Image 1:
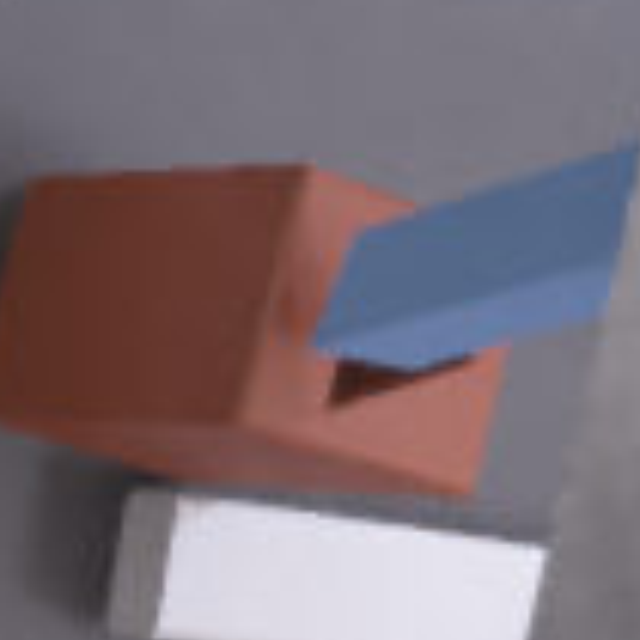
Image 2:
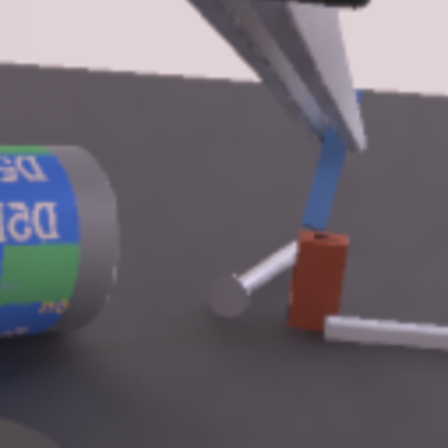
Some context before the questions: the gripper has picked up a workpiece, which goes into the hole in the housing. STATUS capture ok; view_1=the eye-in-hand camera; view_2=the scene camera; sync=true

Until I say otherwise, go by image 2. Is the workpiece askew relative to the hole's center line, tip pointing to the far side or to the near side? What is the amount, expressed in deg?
Near side, 16°

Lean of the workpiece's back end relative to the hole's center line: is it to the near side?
No

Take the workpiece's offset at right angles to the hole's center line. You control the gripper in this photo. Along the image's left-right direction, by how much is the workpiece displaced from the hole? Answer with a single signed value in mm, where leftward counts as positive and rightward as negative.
+4.0 mm

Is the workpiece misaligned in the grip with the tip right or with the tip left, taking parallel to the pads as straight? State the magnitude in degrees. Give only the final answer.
Left, 5°

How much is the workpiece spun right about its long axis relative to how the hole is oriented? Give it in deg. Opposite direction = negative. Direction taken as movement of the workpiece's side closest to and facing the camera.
-21

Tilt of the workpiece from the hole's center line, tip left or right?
Left

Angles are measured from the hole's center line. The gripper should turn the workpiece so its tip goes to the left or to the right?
So the tip goes to the right.
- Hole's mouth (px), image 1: (392, 333)
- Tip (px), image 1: (354, 318)
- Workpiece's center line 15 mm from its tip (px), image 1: (589, 246)
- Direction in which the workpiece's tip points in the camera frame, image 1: [-0.80, 0.31, 0.51]
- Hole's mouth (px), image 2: (323, 237)
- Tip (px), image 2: (310, 227)
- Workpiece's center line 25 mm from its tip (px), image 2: (333, 146)
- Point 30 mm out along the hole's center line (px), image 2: (336, 138)
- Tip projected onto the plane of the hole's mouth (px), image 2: (309, 235)
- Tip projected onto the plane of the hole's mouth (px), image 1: (326, 318)

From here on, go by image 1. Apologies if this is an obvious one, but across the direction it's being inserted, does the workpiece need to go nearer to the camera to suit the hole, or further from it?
further
